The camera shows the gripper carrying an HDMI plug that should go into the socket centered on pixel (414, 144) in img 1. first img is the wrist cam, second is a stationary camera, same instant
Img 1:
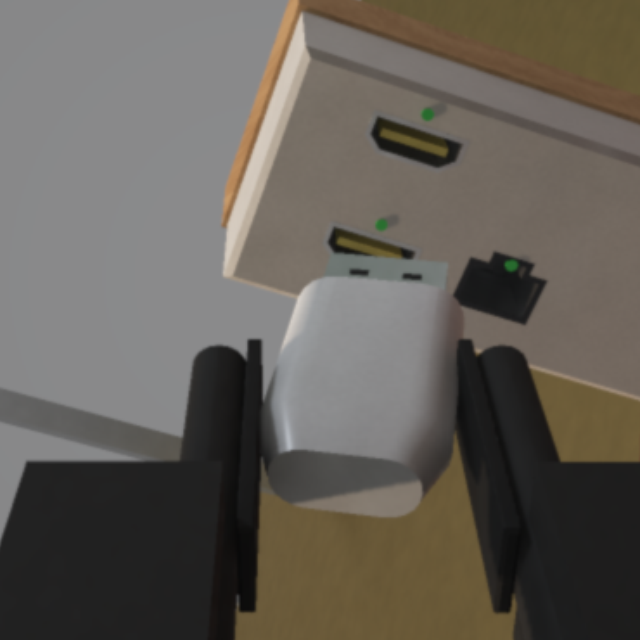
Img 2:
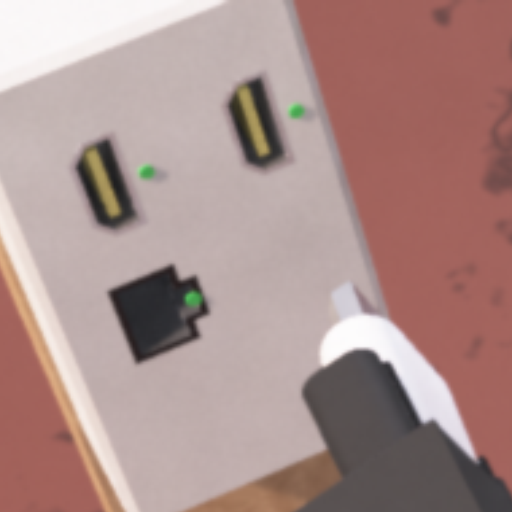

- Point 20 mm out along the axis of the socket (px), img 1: [430, 194]
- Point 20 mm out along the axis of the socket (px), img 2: [315, 227]
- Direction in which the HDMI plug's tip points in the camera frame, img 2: [-0.34, -0.66, 0.67]
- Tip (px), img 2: [367, 328]
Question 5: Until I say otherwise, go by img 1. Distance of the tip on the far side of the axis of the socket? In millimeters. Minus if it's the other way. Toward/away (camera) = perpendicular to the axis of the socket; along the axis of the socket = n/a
-3.2
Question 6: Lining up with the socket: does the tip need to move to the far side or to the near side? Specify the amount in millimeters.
Far side, 3.2 mm
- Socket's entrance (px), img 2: [256, 126]
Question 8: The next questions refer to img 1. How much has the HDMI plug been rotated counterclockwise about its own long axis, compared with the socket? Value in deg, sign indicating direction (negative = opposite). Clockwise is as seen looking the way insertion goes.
19
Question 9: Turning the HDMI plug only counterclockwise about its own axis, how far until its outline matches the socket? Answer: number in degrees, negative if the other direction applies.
-19
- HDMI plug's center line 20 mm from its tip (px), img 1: [368, 368]
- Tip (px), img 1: [388, 272]
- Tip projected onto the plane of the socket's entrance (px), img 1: [361, 139]
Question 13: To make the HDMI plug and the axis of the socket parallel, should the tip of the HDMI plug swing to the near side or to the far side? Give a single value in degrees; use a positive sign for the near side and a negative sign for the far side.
0
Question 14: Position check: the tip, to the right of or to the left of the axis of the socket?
Left
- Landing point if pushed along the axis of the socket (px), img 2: [225, 83]
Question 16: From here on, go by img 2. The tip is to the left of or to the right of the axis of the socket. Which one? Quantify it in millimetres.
Left, 0.6 mm
